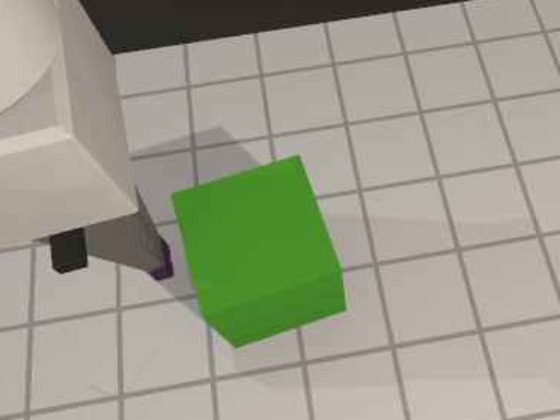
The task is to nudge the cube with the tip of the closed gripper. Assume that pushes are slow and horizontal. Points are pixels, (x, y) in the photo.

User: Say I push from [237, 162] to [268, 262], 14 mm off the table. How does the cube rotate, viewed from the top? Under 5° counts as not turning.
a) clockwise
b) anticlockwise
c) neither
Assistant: c
